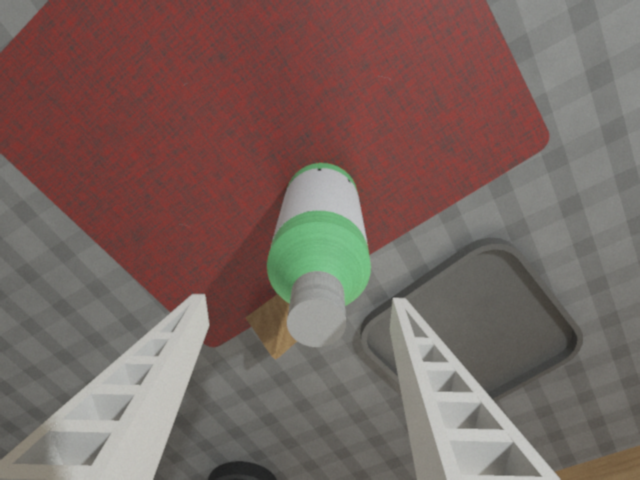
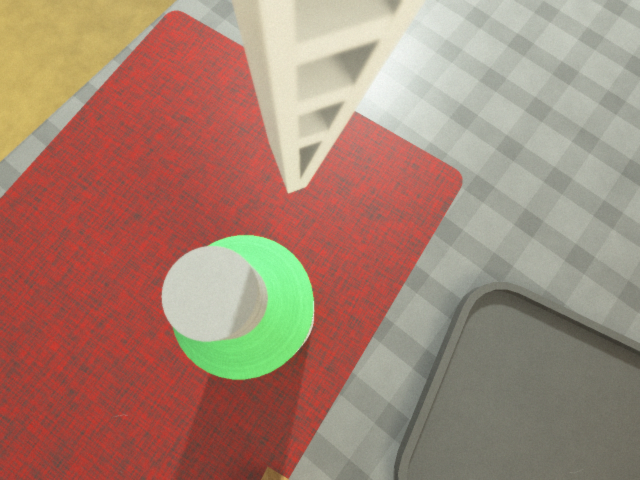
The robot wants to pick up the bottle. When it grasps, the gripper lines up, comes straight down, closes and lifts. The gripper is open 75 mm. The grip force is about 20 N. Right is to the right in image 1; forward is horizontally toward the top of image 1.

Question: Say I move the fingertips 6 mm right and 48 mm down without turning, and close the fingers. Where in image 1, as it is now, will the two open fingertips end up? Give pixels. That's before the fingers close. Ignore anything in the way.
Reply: (242, 255) and (389, 257)

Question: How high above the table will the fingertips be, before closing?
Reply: 143 mm

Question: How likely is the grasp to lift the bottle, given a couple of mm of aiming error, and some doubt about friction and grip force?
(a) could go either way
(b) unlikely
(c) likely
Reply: b
